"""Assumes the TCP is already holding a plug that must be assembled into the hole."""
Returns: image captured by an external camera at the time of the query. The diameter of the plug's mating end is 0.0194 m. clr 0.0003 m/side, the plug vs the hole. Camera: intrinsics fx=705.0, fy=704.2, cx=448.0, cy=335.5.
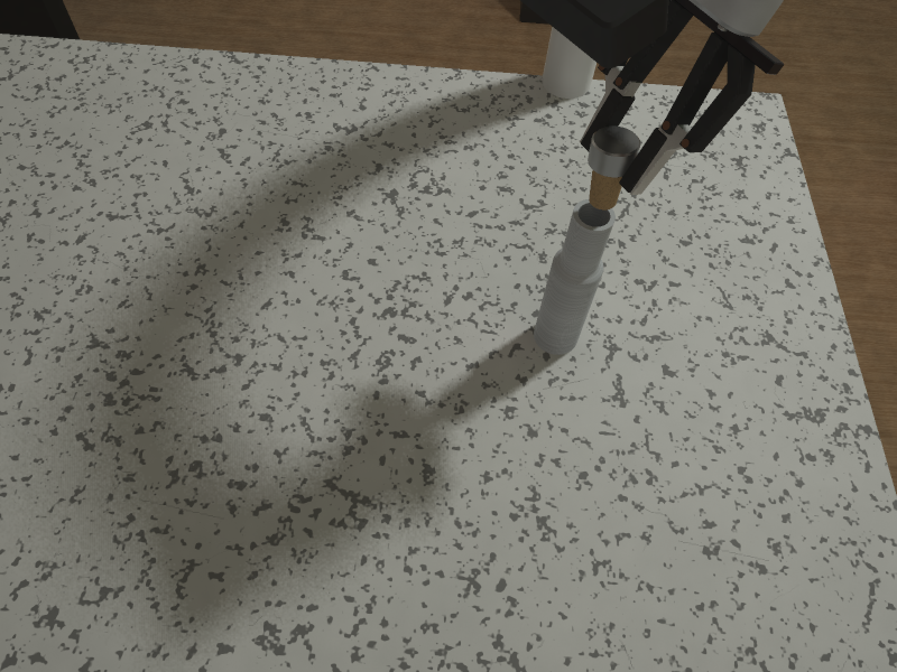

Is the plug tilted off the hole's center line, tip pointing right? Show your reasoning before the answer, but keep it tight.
Tip at (602, 200)
30 mm back along its center line: (611, 160)
If it were straight, that would be at (614, 163)
The difference has a component of 3.7 px left
At about 1.76 px/mm, that's 3.7 / 1.76 = 2.1 mm
Its back end leans asin(2.1 / 30) = 4° that way, so its tip points right
Final answer: Yes
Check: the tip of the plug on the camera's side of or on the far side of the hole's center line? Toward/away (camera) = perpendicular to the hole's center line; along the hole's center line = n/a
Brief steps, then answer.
Tip at (602, 200), hole at (594, 214)
Gap along the axis ≈ 10.9 mm
Pushed straight in, it lands at (598, 212)
Its miss has a component of 3.1 px away from the camera
Scale that way ≈ 1.18 px/mm
Offset = 3.1 / 1.18 = 2.6 mm
Final answer: Far side
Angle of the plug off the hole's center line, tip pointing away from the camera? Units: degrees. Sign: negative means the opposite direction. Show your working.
If it were straight, the plug would be seen about 45° from end-on
It's seen about 49° from end-on
Its back end leans 49 - 45 = 4° away from the camera, so its tip points towards the camera
Final answer: -4
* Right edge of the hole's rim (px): (610, 219)
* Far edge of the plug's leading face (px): (605, 191)
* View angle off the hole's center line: 44°
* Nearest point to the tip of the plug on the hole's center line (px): (598, 202)
